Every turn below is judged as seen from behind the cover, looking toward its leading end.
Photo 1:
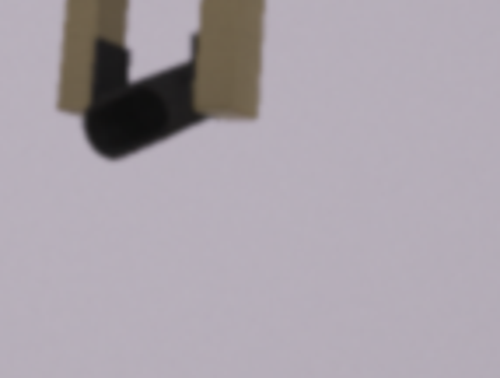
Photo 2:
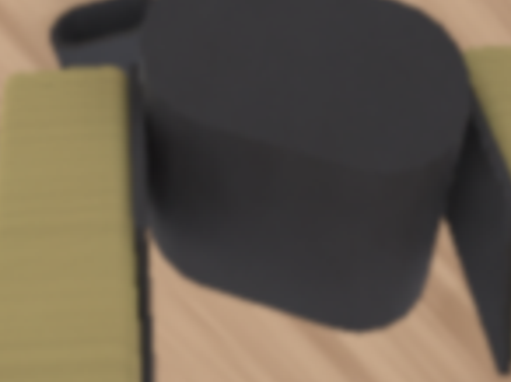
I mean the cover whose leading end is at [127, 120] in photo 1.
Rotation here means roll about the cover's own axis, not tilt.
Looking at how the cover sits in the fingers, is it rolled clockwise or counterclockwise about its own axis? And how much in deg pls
clockwise, 21°
